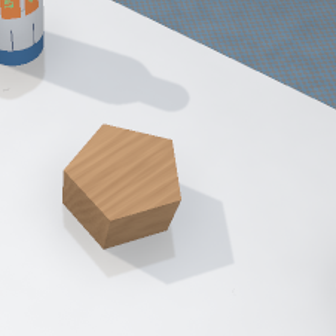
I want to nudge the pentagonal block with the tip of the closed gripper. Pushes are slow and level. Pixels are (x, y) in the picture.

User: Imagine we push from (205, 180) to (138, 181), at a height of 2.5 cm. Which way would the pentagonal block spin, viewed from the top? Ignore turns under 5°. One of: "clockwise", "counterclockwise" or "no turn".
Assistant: no turn
